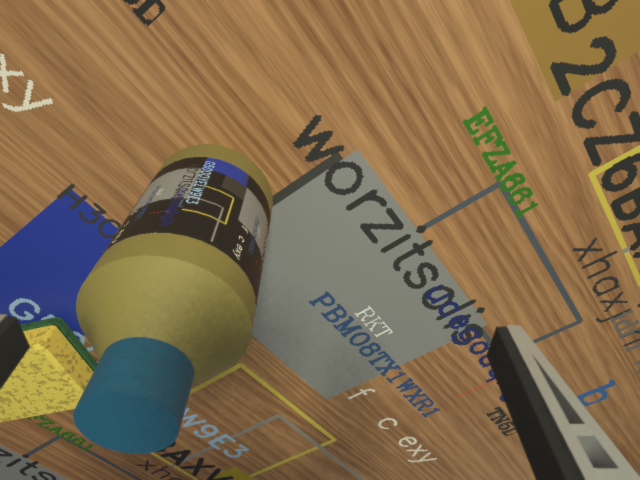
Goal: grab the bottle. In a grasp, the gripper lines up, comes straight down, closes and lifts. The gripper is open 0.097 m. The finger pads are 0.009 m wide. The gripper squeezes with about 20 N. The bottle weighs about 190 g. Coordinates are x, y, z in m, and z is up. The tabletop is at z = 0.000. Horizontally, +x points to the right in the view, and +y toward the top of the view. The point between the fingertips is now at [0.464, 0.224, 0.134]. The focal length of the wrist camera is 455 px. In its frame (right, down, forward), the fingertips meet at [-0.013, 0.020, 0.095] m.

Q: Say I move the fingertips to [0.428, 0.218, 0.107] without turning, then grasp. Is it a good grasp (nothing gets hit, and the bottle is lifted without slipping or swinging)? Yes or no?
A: No

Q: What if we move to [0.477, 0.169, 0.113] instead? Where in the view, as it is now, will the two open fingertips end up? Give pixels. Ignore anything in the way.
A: [164, 410] and [472, 415]

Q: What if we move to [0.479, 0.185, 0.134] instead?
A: [139, 441] and [515, 447]

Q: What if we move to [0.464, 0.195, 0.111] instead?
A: [105, 345] and [444, 352]

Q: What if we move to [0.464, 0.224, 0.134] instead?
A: [24, 330] and [489, 340]

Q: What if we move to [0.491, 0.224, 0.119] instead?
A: [173, 284] and [583, 294]

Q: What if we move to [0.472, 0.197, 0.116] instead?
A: [124, 353] and [477, 360]
